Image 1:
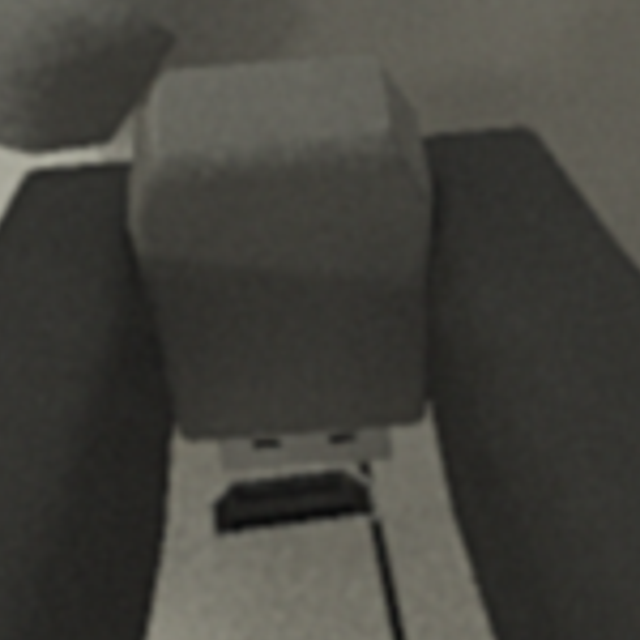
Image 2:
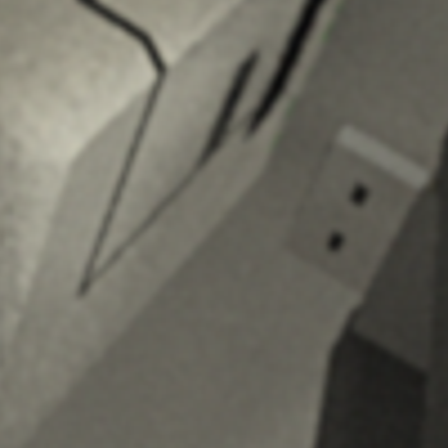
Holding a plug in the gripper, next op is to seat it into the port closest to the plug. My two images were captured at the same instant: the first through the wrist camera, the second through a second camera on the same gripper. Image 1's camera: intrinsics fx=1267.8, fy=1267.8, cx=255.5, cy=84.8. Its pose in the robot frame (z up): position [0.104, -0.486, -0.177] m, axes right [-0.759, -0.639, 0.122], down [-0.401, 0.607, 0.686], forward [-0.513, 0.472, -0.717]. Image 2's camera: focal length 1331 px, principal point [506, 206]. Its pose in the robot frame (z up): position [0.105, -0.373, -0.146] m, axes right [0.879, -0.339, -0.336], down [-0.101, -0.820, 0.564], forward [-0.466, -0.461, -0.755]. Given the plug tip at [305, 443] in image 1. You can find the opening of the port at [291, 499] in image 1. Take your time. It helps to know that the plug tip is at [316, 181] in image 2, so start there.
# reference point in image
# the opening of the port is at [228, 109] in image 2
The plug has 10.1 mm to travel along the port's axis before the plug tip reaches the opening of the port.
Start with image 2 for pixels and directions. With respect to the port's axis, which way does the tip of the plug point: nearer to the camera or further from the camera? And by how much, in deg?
2 degrees further
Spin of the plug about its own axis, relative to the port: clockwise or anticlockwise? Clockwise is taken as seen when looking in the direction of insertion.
Clockwise
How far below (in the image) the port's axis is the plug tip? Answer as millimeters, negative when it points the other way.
1.2
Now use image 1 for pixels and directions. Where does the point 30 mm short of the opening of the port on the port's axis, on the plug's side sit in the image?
[286, 298]
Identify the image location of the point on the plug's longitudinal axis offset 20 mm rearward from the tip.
[291, 301]
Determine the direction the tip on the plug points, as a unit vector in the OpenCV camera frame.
[0.08, 0.71, 0.70]
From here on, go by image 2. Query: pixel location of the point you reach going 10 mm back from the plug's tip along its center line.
[411, 238]
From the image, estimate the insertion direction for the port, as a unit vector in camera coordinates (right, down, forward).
[-0.84, -0.54, -0.03]
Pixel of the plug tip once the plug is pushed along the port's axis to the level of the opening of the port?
[221, 120]
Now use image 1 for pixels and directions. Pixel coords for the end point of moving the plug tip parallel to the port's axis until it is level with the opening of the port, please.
[306, 502]
